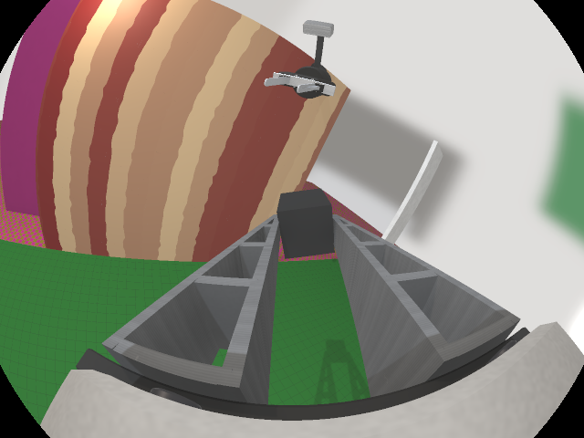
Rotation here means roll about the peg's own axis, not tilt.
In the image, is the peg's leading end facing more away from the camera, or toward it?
Away

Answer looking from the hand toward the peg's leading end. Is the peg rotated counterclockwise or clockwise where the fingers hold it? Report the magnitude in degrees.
Counterclockwise, 8°

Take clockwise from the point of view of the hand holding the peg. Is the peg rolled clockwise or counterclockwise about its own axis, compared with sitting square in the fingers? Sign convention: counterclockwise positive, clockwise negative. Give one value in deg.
8

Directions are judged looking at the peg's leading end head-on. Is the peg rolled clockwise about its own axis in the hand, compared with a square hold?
Yes

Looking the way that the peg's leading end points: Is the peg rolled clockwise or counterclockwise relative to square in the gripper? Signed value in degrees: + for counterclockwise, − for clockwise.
8
